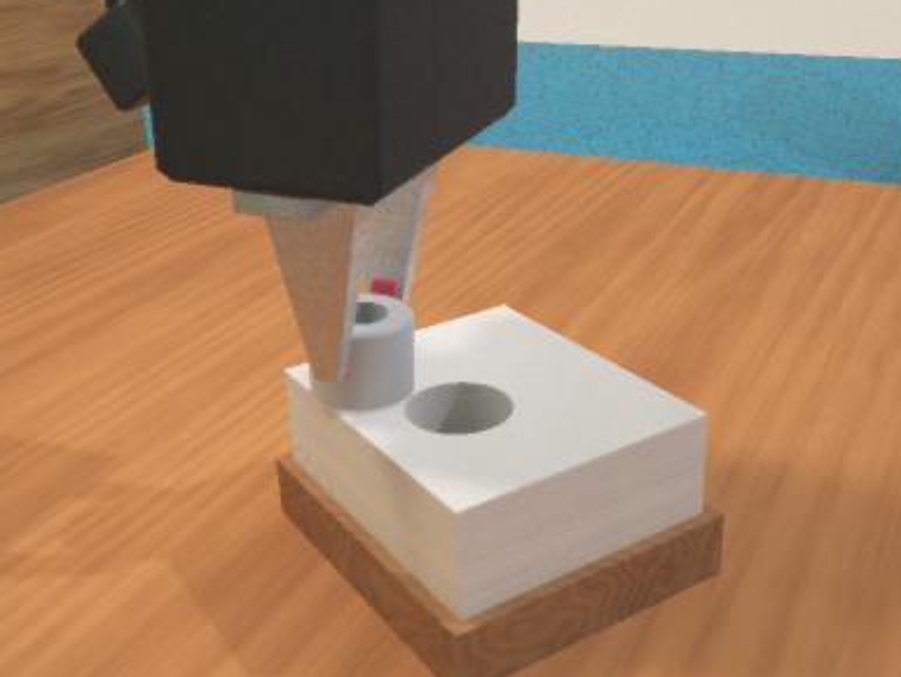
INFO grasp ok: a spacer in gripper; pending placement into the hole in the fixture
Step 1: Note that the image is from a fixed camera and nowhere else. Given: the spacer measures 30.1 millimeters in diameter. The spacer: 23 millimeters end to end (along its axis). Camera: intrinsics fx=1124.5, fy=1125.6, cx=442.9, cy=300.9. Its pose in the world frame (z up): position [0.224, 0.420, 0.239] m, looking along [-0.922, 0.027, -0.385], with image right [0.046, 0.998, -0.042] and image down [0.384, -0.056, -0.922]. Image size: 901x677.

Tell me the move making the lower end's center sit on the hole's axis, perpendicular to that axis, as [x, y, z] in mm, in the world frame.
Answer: [13.5, 27.0, 0.0]

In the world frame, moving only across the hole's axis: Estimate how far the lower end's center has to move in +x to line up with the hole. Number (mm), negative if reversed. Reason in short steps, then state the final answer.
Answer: Move right ≈ 26.9 mm, along [-0.01, 1.00, 0.00]
Move away from the camera ≈ -13.7 mm, along [-1.00, -0.01, 0.00]
x: 26.9 × -0.01 + -13.7 × -1.0 = 13.4 mm
Answer: 13.4

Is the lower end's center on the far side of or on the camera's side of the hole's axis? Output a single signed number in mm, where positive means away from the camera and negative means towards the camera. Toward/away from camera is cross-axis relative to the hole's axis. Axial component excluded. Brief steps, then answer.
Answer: Lower end at (362, 385), hole at (458, 407)
Gap along the axis ≈ 1.7 mm
Pushed straight in, it lands at (362, 390)
Its miss has a component of 22.4 px away from the camera
Scale that way ≈ 1.64 px/mm
Offset = 22.4 / 1.64 = 13.7 mm
Answer: 13.7

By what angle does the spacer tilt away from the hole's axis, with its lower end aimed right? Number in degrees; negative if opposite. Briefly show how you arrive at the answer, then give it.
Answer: Lower end at (362, 385)
20 mm back along its center line: (360, 322)
If it were straight, that would be at (357, 322)
The difference has a component of 2.9 px right
At about 3.56 px/mm, that's 2.9 / 3.56 = 0.8 mm
Its upper end leans asin(0.8 / 20) = 2° that way, so its lower end points left
Answer: -2

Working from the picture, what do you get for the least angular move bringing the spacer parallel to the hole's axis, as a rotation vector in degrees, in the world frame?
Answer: [2, 0, 0]

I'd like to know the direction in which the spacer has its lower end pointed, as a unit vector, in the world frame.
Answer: [0.00, -0.04, -1.00]
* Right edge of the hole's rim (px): (513, 403)
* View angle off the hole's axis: 62°
